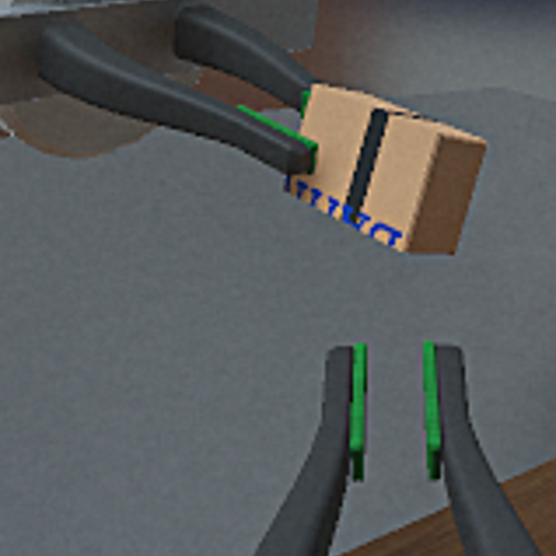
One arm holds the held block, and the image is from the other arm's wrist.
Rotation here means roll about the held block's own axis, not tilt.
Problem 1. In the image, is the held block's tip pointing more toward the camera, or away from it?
toward

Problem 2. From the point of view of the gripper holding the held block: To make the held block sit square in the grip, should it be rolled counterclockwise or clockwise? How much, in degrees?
16.8° clockwise

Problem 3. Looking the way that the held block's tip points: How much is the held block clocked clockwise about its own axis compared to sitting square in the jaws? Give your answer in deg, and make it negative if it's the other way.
-16.8
